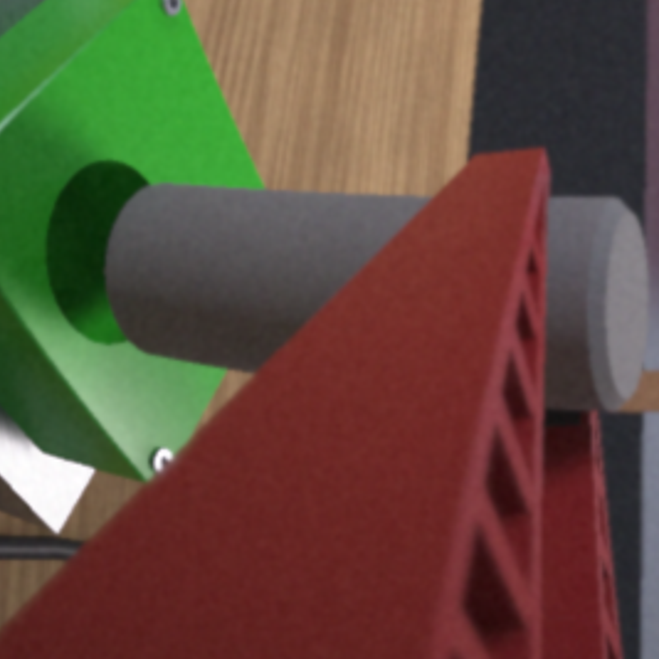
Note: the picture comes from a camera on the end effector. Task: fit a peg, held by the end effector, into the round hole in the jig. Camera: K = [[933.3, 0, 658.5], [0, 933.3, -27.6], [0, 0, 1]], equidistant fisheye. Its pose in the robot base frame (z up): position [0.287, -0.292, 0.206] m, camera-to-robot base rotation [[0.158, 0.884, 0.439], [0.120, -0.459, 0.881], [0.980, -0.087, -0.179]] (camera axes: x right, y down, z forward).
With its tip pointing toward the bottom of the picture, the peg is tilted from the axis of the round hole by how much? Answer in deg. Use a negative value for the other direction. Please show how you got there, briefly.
Tip at [156, 268]
50 mm back along its center line: [394, 294]
If it were straight, that would be at [392, 285]
The difference has a component of 8.8 px toward the bottom of the picture
At about 6.21 px/mm, that's 8.8 / 6.21 = 1.4 mm
Its back end leans asin(1.4 / 50) = 2° that way, so its tip points toward the top of the picture
Final answer: -2
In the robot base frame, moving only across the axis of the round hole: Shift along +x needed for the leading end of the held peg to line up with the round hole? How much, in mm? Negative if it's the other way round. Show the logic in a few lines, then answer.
Move toward the bottom of the picture ≈ -2.2 mm, along [0.70, -0.72, 0.00]
Move to the far side ≈ -1.4 mm, along [0.72, 0.70, 0.00]
x: -2.2 × 0.7 + -1.4 × 0.72 = -2.5 mm
Final answer: -2.5
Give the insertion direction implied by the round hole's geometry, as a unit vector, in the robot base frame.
[0.00, 0.00, -1.00]
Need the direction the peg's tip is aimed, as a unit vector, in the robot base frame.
[-0.03, 0.01, -1.00]
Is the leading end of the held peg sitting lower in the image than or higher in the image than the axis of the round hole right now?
Lower
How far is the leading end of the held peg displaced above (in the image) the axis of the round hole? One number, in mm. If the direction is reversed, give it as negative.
-2.2
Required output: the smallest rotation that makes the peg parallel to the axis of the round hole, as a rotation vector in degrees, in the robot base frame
[-1, -1, 0]
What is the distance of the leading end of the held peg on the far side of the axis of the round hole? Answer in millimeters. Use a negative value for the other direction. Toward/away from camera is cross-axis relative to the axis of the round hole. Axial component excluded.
1.4
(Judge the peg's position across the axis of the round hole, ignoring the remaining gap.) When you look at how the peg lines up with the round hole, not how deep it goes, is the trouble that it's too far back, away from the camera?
Yes
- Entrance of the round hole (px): [112, 252]
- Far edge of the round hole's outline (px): [170, 258]
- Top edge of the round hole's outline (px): [117, 160]
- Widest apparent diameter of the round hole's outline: 185 px
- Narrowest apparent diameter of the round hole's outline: 124 px
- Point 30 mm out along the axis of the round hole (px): [234, 263]
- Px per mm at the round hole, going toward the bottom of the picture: 5.3
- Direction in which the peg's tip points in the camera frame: [-0.98, 0.06, 0.18]
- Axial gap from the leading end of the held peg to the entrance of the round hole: 10.6 mm
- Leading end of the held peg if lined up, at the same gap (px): [152, 256]
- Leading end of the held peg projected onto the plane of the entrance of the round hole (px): [116, 264]
